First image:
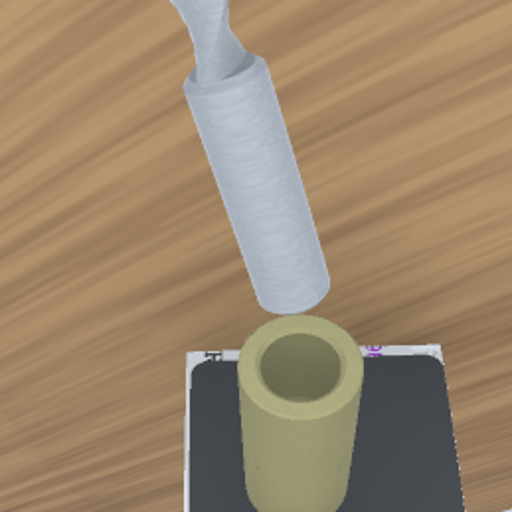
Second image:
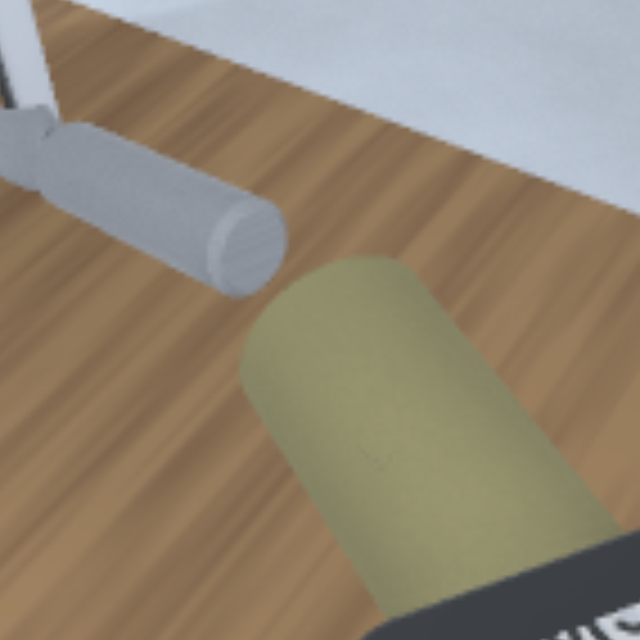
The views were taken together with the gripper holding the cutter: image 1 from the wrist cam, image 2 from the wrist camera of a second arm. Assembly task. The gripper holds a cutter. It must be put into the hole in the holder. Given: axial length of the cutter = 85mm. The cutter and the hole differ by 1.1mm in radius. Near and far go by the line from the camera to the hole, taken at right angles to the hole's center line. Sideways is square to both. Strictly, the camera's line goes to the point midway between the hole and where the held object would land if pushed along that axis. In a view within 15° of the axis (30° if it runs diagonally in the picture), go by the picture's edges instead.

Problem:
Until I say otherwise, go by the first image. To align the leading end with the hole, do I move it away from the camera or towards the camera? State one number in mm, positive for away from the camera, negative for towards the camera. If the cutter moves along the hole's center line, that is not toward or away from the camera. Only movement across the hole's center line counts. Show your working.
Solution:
The first image: leading end at [295, 295], hole at [300, 363]
The second image: leading end at [254, 251], hole at [332, 337]
Let g be the gap along the axis, d the offset away from the first image's camera, and s the offset to the right in the first image
s ≈ -1.1 mm
In the first image it looks 10.2 mm out along the axis: 0.56 g + 0.83 d + 0.01 s = 10.2
In the second image it looks 12.5 mm out along the axis: 0.77 g - 0.57 d - 0.27 s = 12.5
Solving: g = 16.6 mm, d = 1.1 mm
Final answer: -1.1

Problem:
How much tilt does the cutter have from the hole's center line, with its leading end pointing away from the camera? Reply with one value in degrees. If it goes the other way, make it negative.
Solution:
-14

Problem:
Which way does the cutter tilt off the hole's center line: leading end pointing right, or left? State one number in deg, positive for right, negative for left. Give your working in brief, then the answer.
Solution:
Leading end at [295, 295]
30 mm back along its center line: [239, 120]
If it were straight, that would be at [298, 147]
The difference has a component of 61.2 px left
At about 7.79 px/mm, that's 61.2 / 7.79 = 7.9 mm
Its tail end leans asin(7.9 / 30) = 15° that way, so its leading end points right
Final answer: 15
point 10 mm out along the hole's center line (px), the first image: [302, 327]
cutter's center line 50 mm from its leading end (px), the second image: [20, 139]
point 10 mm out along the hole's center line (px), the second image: [289, 277]
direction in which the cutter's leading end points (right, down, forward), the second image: [0.62, 0.30, -0.73]
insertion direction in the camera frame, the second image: [0.41, 0.59, -0.69]
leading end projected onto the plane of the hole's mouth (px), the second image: [322, 348]
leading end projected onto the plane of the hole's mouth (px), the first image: [294, 357]
